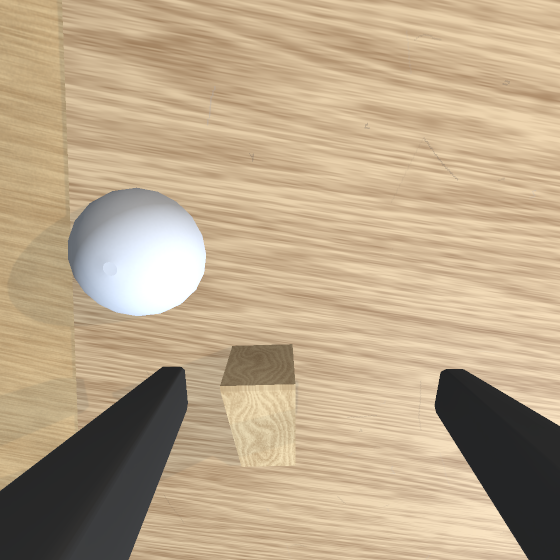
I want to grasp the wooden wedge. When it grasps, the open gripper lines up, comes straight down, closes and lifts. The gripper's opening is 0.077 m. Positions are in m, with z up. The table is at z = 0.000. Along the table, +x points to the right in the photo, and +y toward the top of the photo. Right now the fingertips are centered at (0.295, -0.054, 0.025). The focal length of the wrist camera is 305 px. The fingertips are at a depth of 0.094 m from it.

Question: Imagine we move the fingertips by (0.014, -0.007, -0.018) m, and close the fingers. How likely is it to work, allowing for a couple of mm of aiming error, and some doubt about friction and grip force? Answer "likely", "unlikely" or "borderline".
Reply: unlikely

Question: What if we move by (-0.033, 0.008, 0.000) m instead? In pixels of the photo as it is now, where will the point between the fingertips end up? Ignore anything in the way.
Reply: (202, 364)
